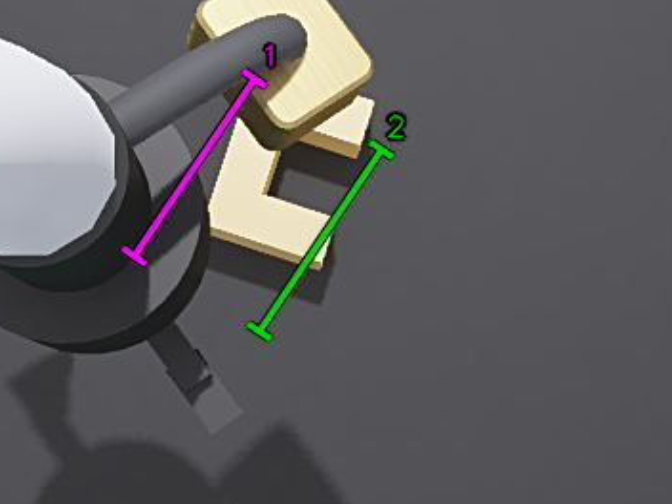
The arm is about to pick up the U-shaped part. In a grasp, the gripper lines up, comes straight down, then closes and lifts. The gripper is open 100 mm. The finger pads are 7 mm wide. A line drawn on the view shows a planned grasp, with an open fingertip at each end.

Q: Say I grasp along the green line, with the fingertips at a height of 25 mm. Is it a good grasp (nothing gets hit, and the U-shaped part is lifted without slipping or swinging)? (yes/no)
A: yes
